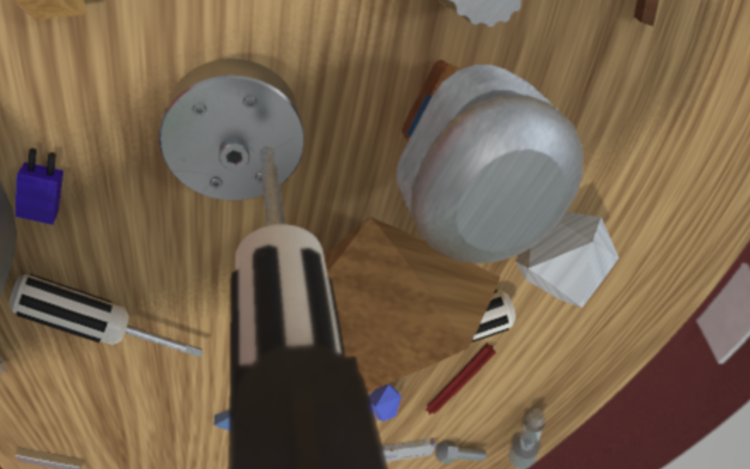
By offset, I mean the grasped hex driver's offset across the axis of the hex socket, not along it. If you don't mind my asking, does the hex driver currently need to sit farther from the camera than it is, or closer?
farther

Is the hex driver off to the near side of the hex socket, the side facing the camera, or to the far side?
near

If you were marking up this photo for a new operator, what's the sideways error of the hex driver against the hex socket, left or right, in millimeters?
Right, 10.2 mm

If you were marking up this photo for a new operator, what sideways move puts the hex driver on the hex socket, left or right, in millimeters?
Left, 10.2 mm

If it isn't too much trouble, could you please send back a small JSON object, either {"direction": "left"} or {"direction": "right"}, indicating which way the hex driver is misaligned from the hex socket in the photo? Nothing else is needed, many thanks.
{"direction": "right"}
